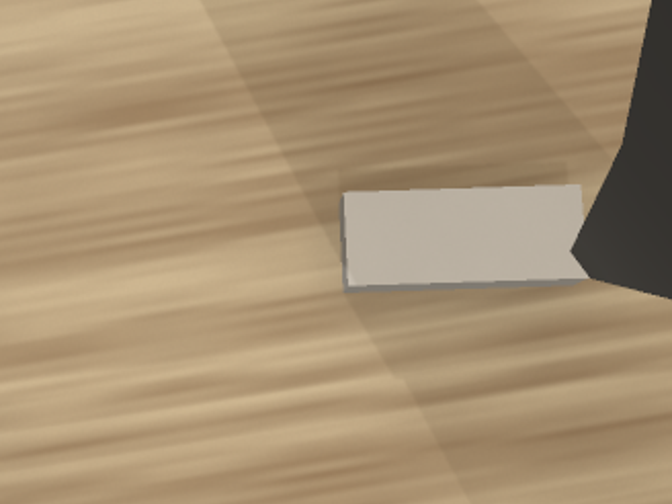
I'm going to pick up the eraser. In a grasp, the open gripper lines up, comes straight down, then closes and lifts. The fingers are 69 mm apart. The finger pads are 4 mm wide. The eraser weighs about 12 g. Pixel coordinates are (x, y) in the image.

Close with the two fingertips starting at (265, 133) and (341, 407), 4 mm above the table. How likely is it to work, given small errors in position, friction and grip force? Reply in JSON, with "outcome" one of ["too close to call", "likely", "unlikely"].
{"outcome": "unlikely"}
